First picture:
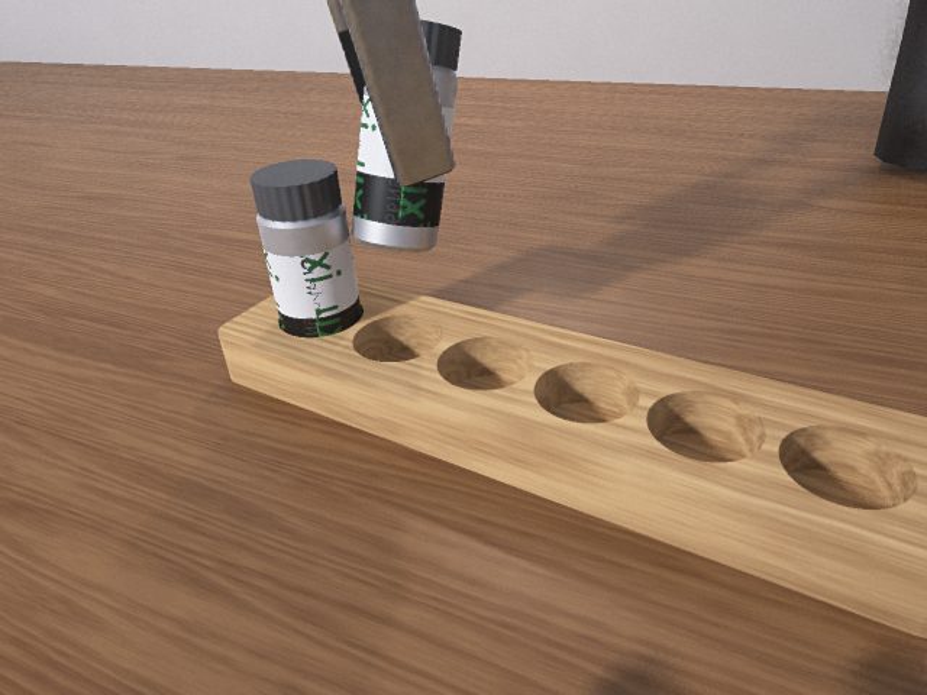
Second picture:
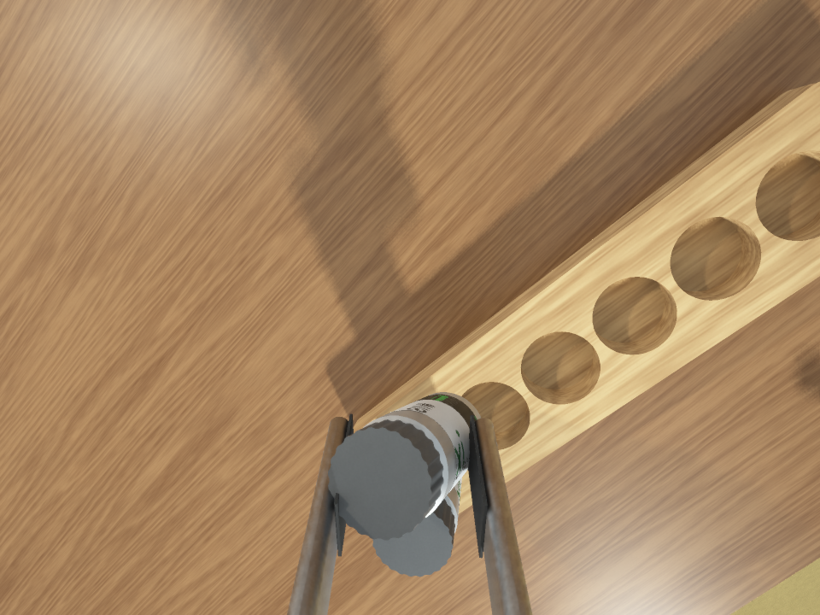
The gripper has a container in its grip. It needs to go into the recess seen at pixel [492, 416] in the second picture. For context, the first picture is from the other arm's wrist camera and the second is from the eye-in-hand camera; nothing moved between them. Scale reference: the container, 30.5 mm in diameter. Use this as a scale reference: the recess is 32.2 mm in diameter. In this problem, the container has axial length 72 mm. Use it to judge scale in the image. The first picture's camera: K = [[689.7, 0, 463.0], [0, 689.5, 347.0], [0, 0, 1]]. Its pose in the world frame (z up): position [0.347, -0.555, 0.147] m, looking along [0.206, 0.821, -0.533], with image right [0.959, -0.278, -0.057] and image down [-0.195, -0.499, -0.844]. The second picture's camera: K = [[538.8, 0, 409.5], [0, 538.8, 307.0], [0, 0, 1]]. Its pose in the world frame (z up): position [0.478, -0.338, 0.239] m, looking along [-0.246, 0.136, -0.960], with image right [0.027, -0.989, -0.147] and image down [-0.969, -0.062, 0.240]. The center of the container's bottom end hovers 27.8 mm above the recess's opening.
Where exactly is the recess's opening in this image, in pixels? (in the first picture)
(397, 337)
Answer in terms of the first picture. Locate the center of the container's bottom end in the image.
(393, 244)
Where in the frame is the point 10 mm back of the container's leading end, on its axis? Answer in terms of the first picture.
(396, 216)
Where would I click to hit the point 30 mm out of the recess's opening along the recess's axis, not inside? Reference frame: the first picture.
(387, 260)
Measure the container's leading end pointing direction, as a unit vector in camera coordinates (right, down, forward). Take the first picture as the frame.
[-0.14, 0.94, 0.31]
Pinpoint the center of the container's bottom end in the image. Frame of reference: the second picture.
(446, 431)
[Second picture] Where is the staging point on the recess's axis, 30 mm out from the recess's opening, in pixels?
(492, 450)
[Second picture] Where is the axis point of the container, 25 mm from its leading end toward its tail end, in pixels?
(428, 444)
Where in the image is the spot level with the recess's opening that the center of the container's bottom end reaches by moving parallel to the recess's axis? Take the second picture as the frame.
(451, 401)
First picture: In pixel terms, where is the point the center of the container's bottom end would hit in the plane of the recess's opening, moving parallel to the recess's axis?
(401, 311)
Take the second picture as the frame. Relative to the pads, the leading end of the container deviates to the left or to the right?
Right
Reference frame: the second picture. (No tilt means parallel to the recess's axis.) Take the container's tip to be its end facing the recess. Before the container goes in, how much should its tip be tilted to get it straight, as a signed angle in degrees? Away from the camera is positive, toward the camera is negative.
-15°
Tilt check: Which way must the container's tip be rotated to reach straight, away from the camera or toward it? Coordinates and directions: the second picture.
The tip must be rotated 15° toward the camera.
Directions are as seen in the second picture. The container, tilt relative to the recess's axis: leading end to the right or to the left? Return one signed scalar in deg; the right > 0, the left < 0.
11
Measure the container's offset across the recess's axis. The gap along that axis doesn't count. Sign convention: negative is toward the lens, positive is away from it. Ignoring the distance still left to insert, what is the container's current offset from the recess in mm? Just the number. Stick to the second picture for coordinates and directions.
-4.8
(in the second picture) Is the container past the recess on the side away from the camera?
No
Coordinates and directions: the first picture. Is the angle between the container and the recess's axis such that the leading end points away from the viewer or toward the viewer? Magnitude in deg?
13 deg toward
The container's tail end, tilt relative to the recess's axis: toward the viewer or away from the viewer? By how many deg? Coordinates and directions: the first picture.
13 deg away
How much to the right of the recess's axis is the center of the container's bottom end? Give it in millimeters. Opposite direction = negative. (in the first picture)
2.7
